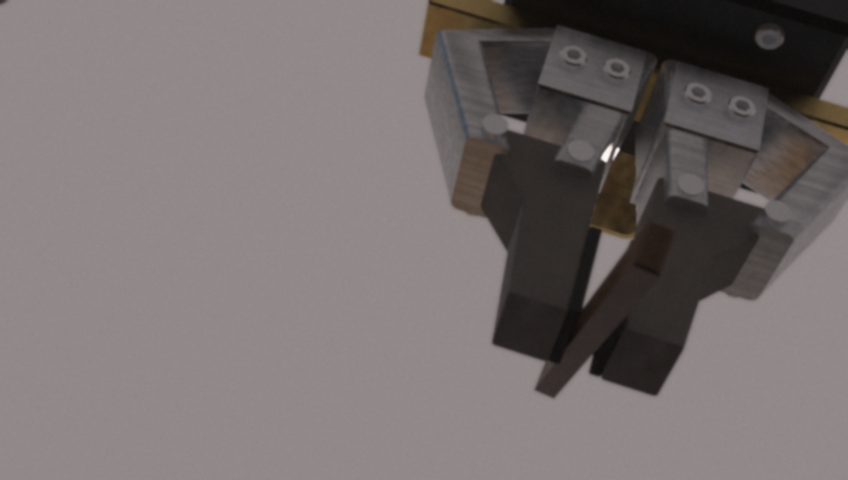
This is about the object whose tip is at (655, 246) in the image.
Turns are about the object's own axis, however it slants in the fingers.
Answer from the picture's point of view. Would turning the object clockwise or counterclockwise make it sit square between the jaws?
counterclockwise
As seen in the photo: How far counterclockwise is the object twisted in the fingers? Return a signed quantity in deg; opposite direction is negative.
-5
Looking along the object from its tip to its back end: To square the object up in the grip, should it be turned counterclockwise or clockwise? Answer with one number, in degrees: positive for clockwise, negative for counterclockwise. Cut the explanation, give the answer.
-5
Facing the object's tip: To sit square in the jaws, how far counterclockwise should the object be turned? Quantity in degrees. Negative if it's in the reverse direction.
5
